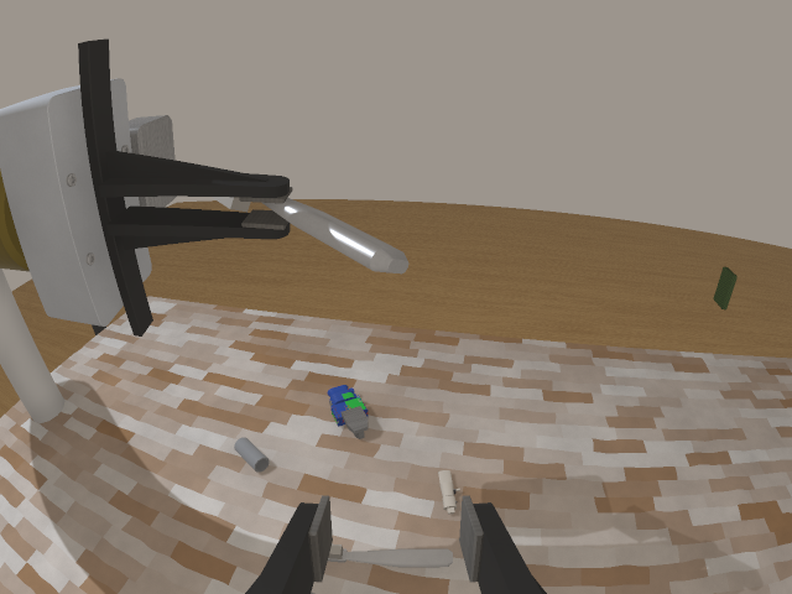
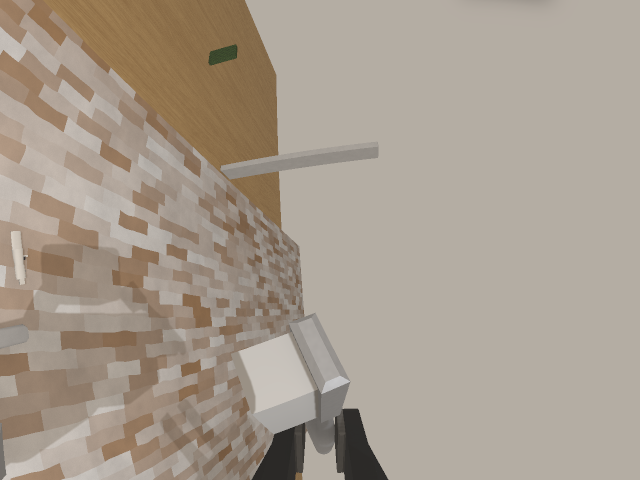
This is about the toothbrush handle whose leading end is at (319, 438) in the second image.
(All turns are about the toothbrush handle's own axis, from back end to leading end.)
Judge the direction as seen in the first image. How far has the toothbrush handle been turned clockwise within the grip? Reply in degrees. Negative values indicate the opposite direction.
24.0
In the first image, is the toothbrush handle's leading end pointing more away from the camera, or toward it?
Toward
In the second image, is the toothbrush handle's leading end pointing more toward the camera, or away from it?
Away
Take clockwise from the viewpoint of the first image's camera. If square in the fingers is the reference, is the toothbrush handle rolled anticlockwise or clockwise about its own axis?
Clockwise
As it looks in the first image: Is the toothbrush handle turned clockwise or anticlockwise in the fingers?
Clockwise
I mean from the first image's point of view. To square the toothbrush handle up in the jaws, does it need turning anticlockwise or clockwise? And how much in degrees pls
24.0° anticlockwise
